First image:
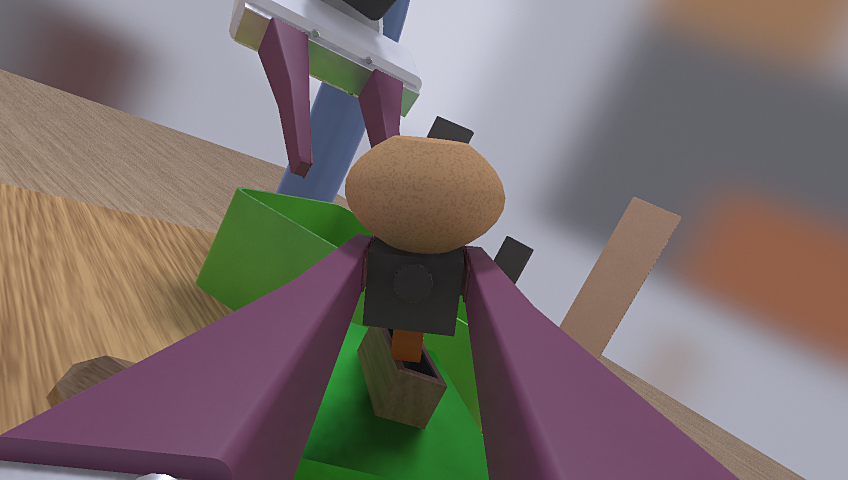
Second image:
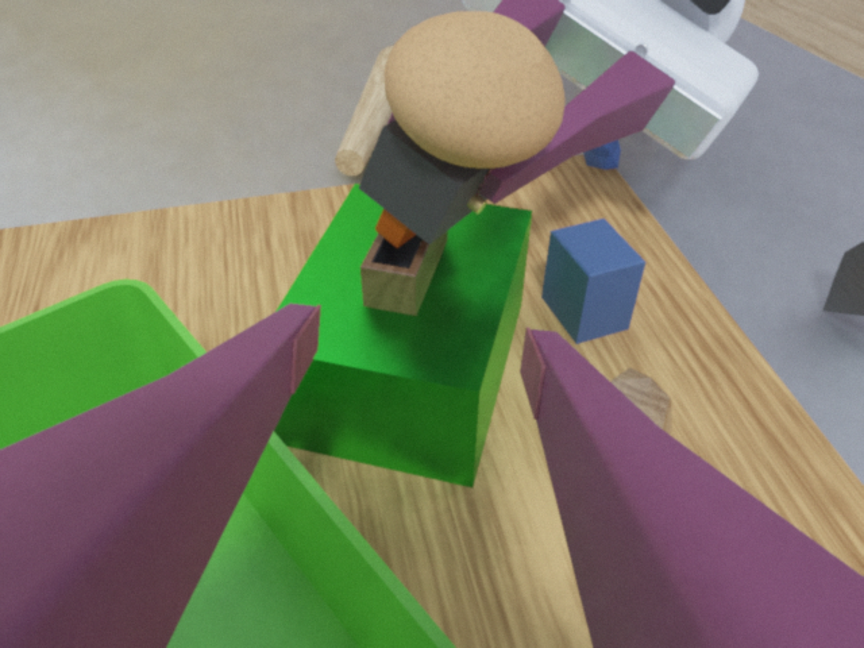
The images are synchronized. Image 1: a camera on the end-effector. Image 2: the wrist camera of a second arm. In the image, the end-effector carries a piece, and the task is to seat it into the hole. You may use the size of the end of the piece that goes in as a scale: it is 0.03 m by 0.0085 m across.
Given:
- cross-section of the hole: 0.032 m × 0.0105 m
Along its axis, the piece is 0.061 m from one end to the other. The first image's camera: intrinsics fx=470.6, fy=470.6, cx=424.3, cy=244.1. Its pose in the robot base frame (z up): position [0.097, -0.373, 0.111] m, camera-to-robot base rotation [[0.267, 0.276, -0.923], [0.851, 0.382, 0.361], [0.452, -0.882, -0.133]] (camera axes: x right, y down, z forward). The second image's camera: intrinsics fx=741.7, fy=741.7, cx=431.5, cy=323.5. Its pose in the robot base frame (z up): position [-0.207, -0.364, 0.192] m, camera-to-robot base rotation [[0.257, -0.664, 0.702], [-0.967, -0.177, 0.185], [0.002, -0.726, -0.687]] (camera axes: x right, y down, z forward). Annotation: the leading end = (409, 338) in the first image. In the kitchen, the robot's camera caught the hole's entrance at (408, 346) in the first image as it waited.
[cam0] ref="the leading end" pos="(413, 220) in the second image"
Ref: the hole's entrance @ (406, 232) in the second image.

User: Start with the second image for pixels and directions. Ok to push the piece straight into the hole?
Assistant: Not yet. Swing the piece's top 21° left and 6° farther from the camera, pivoting on its leading end. Twist it 19° counterclockwise, as seen from its top. Move the piece 2.3 mm left and 1.3 mm closer to the camera. Then push it straight in.

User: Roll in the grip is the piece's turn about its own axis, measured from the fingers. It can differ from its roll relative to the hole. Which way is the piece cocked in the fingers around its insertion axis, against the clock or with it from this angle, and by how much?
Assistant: With the clock, 2°
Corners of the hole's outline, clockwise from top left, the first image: (384, 319), (410, 329), (436, 377), (405, 367)
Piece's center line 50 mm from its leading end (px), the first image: (426, 180)
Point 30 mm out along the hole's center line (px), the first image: (451, 264)
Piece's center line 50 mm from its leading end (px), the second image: (482, 78)
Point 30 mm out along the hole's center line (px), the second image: (403, 142)
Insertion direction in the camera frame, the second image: [0.00, 0.73, 0.69]
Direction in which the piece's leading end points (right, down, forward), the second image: [-0.36, 0.61, 0.70]
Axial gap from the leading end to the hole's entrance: 3.4 mm
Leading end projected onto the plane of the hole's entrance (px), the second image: (413, 229)
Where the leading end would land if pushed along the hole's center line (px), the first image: (404, 347)
